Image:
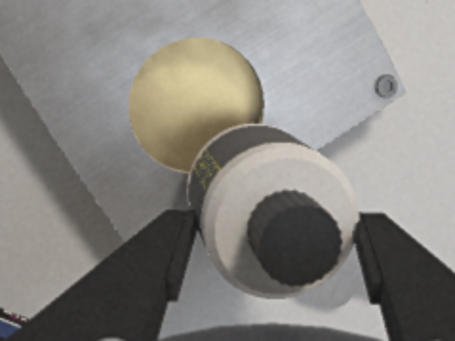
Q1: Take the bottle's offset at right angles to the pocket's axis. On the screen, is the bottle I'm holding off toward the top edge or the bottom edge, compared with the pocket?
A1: bottom
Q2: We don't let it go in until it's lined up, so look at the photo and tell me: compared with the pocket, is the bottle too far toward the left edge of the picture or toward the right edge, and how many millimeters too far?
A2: Toward the right edge, 13.0 mm
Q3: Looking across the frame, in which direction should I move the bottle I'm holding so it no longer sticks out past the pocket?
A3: To the left.
